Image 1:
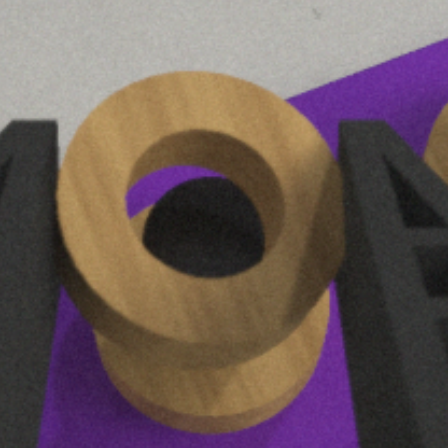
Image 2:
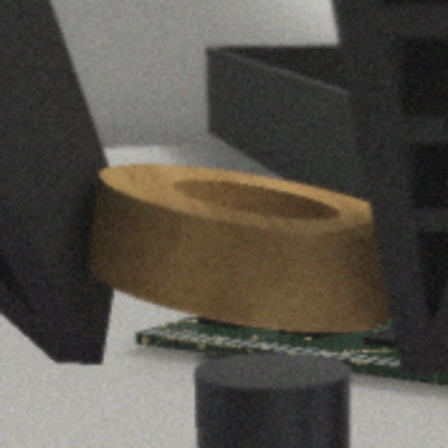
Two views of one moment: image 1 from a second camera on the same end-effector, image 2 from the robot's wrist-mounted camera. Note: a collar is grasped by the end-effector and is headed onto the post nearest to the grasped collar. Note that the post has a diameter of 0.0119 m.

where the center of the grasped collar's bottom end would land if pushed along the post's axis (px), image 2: (243, 377)
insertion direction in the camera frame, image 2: [0.00, 0.96, 0.26]
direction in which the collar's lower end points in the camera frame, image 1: [-0.18, 0.36, 0.91]
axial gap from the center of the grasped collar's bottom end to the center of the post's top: 7 mm
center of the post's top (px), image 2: (272, 370)
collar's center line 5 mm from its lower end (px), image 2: (252, 223)
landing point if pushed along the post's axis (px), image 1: (190, 265)
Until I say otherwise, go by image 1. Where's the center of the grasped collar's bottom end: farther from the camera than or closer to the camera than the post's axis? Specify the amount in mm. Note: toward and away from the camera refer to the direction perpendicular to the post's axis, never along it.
2 mm closer
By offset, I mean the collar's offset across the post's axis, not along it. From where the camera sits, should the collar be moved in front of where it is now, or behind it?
behind
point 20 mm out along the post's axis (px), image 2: (267, 105)
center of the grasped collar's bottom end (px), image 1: (190, 236)
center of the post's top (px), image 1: (211, 239)
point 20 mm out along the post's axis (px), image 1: (213, 137)
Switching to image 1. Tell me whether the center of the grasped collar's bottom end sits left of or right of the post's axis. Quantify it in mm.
2 mm left
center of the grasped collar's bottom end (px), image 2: (241, 289)
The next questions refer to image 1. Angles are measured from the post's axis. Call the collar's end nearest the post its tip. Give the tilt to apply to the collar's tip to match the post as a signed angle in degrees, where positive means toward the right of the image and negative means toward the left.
+11°
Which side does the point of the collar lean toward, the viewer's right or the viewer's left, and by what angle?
The viewer's left, 11°
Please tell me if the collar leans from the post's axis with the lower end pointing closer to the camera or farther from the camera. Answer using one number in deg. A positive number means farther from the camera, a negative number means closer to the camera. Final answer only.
0
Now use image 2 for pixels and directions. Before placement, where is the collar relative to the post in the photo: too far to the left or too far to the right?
It's too far to the left.
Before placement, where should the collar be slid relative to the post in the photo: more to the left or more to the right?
It should be slid more to the right.
